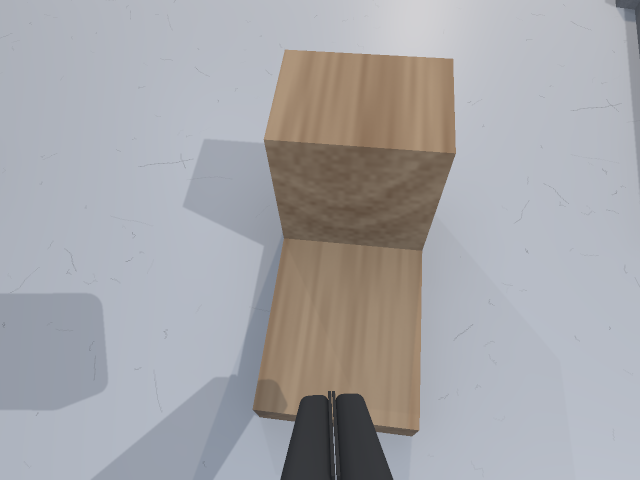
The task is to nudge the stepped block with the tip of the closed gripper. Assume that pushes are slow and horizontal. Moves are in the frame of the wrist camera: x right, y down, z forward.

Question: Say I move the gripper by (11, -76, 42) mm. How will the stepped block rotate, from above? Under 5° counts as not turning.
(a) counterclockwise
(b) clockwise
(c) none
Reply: c

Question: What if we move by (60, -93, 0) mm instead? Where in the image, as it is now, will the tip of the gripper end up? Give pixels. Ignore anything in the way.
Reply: (578, 23)

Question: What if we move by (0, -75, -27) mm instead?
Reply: (336, 51)

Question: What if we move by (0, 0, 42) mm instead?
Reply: (329, 362)

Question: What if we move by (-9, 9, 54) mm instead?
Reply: (302, 377)

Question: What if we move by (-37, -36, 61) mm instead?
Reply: (230, 252)

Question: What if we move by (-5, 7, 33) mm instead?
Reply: (313, 391)
